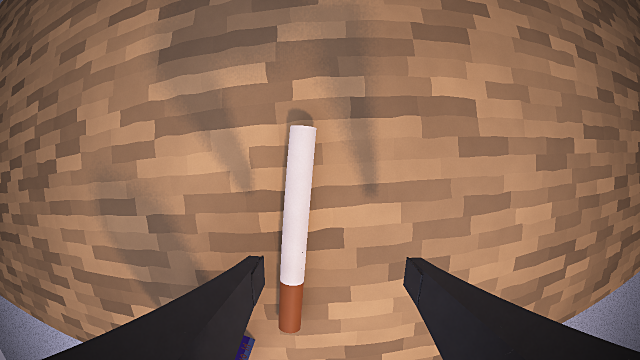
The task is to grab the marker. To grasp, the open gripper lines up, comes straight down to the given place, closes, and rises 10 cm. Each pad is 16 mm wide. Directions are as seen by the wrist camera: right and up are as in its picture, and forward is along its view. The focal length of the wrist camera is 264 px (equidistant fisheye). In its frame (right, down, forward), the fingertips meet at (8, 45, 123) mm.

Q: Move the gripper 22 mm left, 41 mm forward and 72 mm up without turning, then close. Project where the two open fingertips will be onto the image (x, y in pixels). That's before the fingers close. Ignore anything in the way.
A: (244, 137) and (353, 139)

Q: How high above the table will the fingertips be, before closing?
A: 4 mm

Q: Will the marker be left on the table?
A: No
